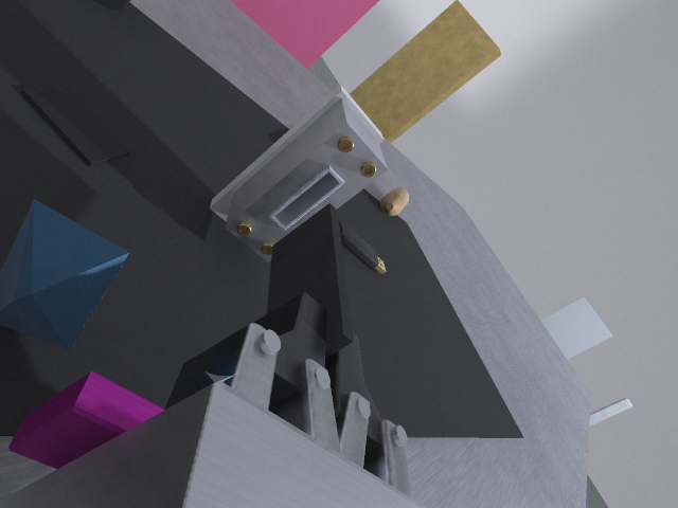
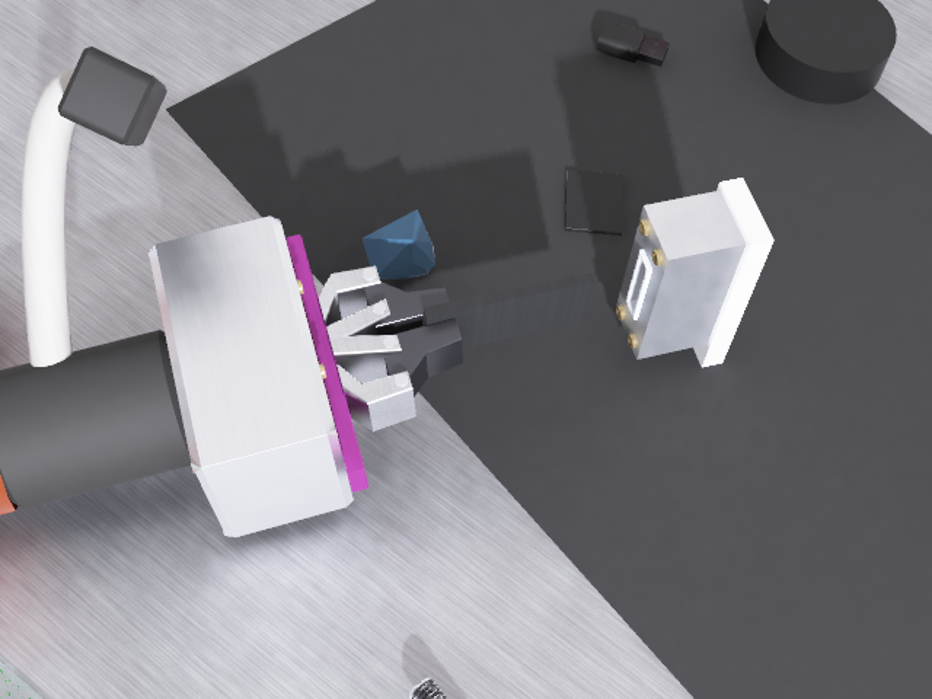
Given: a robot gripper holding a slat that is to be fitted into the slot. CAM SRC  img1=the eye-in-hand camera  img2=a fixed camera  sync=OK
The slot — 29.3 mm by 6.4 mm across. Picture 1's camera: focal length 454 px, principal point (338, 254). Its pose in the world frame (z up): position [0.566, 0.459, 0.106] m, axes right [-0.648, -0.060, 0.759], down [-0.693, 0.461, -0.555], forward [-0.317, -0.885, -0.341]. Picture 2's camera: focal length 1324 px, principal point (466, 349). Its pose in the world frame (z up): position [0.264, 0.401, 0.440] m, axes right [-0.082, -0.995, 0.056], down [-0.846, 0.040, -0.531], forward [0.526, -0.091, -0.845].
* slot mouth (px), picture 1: (306, 200)
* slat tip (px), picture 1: (304, 228)
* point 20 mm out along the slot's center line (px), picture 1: (306, 228)
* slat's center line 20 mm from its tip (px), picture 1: (304, 261)
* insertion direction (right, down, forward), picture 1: [-0.07, -0.59, 0.81]
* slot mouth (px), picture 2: (636, 286)
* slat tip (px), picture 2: (588, 297)
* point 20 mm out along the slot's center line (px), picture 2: (584, 296)
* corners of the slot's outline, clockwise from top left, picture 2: (640, 255), (646, 269), (632, 315), (626, 301)
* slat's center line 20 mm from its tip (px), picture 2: (536, 308)
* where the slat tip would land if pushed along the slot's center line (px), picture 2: (635, 288)
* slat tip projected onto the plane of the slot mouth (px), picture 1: (304, 202)
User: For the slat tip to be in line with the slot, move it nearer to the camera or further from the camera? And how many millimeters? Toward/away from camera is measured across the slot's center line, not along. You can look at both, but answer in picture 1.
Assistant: nearer, 1 mm
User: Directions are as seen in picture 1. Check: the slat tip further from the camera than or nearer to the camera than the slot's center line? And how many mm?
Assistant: further, 1 mm
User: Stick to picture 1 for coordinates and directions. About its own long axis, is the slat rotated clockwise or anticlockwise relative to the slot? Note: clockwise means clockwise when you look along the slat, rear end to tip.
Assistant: clockwise
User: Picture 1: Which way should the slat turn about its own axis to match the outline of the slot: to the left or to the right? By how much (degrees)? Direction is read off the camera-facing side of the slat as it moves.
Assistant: left, 2°
